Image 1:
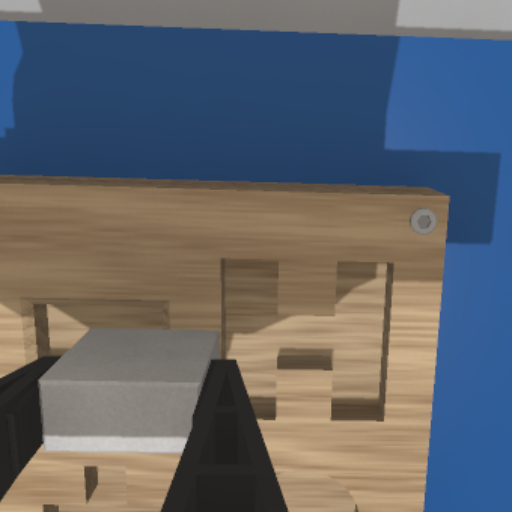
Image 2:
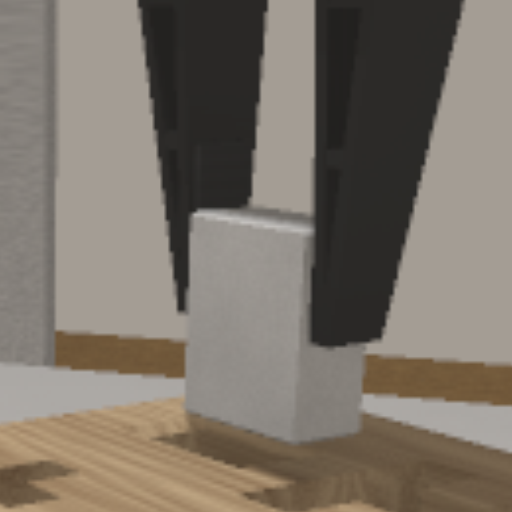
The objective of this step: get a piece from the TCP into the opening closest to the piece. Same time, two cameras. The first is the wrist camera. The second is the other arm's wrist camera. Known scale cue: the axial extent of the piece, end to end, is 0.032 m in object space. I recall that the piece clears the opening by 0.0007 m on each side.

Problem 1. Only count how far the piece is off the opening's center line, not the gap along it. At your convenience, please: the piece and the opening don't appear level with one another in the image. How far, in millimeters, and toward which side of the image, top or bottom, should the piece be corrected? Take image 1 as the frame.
Toward the top, 2.5 mm
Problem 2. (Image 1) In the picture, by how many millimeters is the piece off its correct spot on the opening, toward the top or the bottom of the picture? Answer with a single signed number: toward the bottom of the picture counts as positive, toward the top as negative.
+2.5 mm
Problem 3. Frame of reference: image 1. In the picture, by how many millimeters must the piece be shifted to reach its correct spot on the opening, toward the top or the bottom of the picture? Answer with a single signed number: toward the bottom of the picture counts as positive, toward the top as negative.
-2.5 mm
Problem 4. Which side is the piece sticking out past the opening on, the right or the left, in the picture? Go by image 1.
right
